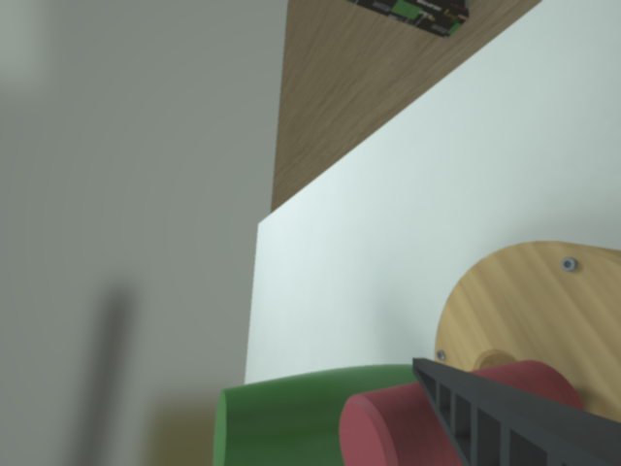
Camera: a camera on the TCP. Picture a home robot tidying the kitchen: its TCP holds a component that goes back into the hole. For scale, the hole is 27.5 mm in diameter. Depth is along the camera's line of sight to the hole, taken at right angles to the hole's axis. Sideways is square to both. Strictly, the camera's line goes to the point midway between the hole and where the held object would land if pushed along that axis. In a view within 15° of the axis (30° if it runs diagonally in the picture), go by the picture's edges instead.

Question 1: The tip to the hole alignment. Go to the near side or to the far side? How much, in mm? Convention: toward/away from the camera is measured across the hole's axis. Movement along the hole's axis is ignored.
Far side, 21.8 mm

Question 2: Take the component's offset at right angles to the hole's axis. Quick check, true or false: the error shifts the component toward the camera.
True

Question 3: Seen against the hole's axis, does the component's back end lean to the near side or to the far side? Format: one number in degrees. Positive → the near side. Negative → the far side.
1
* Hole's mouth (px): (501, 388)
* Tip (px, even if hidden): (544, 399)
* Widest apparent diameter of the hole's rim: 77 px
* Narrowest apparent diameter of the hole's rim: 52 px
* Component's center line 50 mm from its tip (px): (433, 431)
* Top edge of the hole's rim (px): (491, 353)
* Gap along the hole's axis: 5.7 mm
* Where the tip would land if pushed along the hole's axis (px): (555, 398)
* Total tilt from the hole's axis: 7°
